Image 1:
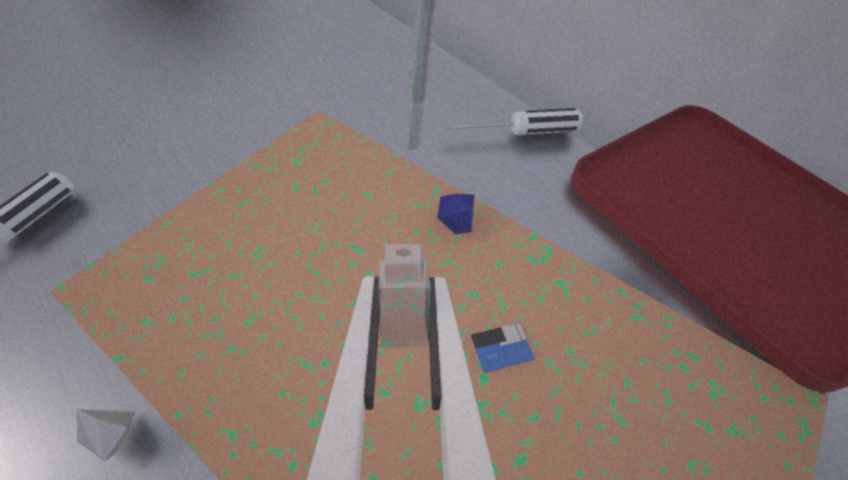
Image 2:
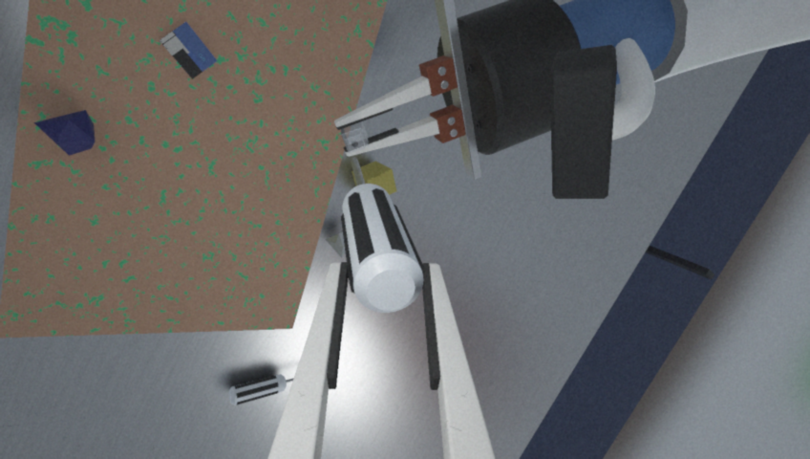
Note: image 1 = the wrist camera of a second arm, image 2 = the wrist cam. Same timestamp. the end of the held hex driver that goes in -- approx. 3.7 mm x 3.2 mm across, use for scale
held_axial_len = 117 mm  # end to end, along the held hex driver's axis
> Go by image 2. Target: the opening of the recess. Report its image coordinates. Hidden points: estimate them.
[354, 144]
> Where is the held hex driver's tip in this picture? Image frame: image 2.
[354, 160]
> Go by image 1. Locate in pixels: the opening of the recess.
[403, 252]
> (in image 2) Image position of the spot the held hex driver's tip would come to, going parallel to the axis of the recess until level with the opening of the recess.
[353, 141]
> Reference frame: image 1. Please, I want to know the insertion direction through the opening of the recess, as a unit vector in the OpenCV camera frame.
[-0.01, 0.89, 0.45]
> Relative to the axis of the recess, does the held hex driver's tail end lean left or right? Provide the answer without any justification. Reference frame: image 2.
Right
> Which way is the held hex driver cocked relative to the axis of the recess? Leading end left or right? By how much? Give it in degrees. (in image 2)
Left, 4.4°
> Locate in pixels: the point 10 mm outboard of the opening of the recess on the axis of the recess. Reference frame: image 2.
[355, 151]
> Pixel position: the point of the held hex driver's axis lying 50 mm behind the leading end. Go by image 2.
[364, 196]
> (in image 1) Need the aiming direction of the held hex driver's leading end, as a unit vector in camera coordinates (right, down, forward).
[-0.11, 0.83, 0.54]
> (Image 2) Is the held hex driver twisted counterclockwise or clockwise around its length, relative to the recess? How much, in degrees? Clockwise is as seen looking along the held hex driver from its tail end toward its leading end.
Can't tell exactly from this view: probably between 37.0° clockwise and 9.0° clockwise. A closer look or another angle would help.
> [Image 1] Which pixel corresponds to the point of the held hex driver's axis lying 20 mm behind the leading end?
[421, 45]
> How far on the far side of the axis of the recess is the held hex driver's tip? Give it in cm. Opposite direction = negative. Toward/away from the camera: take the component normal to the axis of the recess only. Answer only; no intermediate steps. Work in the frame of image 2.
-0.13
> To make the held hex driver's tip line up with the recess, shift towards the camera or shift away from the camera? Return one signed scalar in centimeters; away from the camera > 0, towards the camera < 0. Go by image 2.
0.13
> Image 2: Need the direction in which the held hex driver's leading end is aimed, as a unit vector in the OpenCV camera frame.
[-0.17, -0.44, 0.88]
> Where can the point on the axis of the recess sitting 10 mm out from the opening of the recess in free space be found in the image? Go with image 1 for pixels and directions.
[403, 213]
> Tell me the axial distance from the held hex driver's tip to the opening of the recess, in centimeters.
2.53 cm
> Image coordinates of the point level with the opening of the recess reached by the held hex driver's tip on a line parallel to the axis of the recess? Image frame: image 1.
[409, 252]
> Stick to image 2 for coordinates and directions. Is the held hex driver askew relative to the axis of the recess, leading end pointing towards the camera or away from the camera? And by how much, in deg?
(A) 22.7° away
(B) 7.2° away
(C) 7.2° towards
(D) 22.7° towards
B
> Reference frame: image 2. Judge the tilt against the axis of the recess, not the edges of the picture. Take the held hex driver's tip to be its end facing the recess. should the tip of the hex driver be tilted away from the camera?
no
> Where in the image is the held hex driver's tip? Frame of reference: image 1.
[410, 147]
